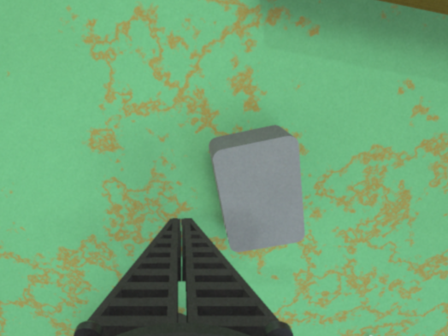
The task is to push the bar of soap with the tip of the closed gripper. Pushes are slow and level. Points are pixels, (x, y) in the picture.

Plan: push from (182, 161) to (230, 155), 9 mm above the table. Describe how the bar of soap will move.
It slides, and turns clockwise by about 20° (seen from above).
